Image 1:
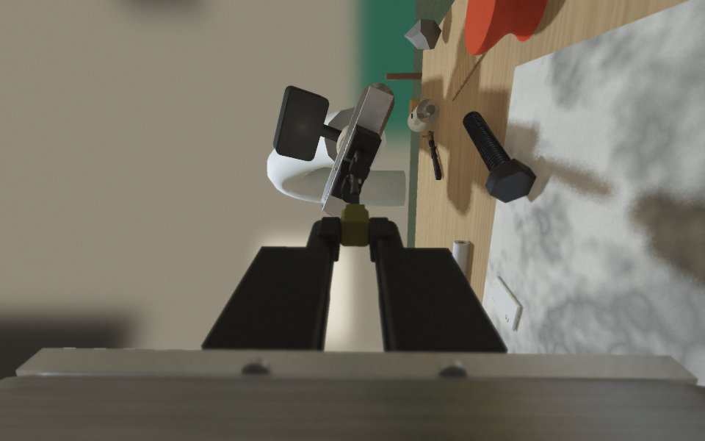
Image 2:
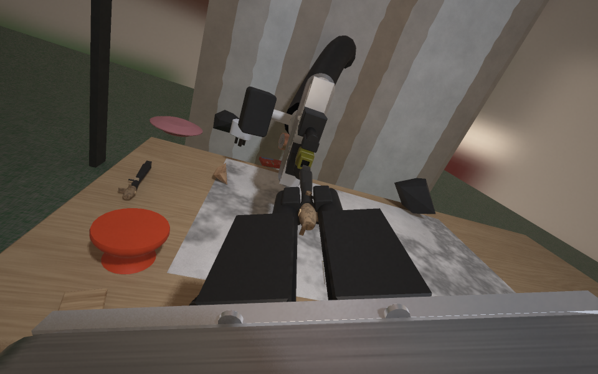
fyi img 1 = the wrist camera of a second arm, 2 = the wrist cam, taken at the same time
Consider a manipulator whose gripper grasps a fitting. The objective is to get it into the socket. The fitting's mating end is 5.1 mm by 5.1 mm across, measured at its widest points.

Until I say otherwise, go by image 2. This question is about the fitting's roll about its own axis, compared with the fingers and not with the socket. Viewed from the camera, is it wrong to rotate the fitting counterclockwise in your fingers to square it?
No
